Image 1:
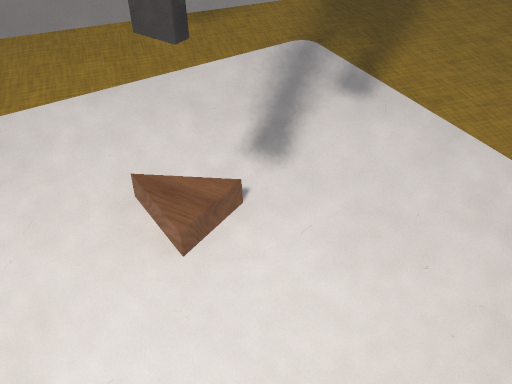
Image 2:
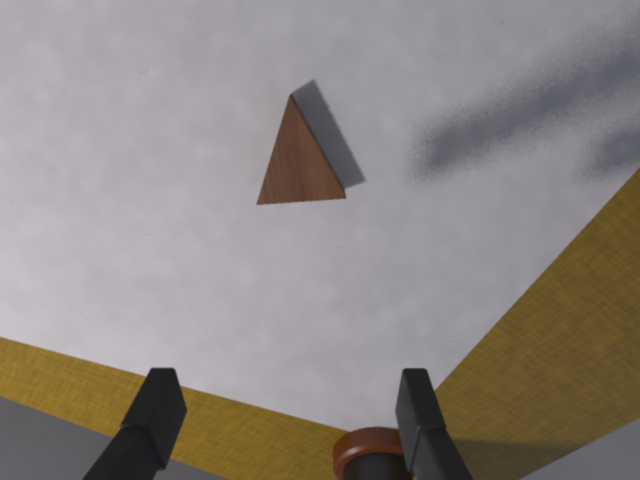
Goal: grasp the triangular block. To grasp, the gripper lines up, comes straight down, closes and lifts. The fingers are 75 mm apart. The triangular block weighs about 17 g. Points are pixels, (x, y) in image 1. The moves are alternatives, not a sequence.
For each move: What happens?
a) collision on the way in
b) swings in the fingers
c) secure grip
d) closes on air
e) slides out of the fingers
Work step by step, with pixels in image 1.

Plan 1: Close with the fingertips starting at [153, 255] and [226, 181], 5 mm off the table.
Way in: clear.
The fingers overlap it by 12 mm from their tips.
Width at the pads: 52 mm
Once gripped, the pads press on it about 25° from head-on.
Weight: about 17 g
Center of mass: [185, 205], 6 mm horizontally from the middle of where it's gripped
The pads can hold that.
Answer: c

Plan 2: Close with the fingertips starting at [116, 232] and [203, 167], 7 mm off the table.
Way in: clear.
The fingers overlap it by 10 mm from their tips.
Width at the pads: 30 mm
Once gripped, the pads press on it about 25° from head-on.
Weight: about 17 g
Center of mass: [185, 205], 17 mm horizontally from the middle of where it's gripped
The pads can hold that.
Answer: c

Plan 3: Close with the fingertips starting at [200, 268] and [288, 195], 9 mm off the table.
Way in: clear.
Between the pads: nothing. They close 10 mm to the side of it.
Answer: d

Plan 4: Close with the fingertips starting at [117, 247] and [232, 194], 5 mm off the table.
Way in: a finger hits the triangular block at [234, 179].
Answer: a

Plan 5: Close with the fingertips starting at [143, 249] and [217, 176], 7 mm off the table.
Way in: clear.
The fingers overlap it by 10 mm from their tips.
Width at the pads: 47 mm
Once gripped, the pads press on it about 25° from head-on.
Weight: about 17 g
Center of mass: [185, 205], 1 mm horizontally from the middle of where it's gripped
The pads can hold that.
Answer: c

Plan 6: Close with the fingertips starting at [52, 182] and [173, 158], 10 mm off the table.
Way in: clear.
Between the pads: nothing. They close 8 mm to the side of it.
Answer: d

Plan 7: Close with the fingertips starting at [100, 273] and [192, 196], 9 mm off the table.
Way in: a finger hits the triangular block at [207, 190].
Answer: a
